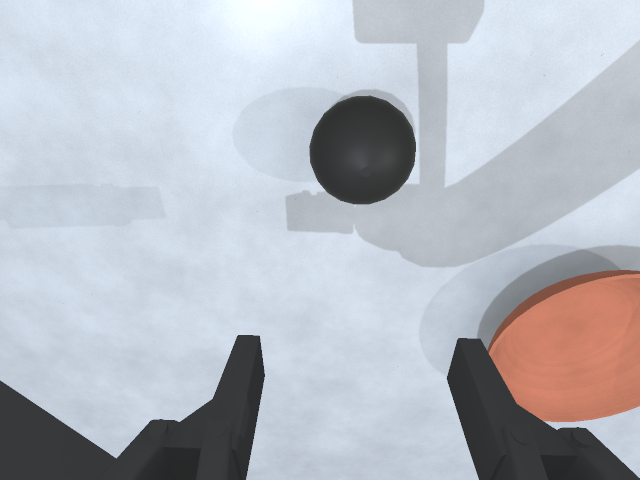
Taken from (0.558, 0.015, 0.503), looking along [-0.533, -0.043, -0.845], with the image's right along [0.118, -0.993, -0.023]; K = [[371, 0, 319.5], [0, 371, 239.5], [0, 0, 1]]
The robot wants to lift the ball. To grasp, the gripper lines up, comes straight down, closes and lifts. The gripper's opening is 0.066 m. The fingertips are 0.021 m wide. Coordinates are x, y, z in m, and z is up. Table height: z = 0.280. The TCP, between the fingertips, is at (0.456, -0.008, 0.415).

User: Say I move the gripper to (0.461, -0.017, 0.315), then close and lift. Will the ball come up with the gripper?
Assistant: No.

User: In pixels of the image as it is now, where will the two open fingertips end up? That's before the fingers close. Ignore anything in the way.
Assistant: (305, 212) and (420, 213)
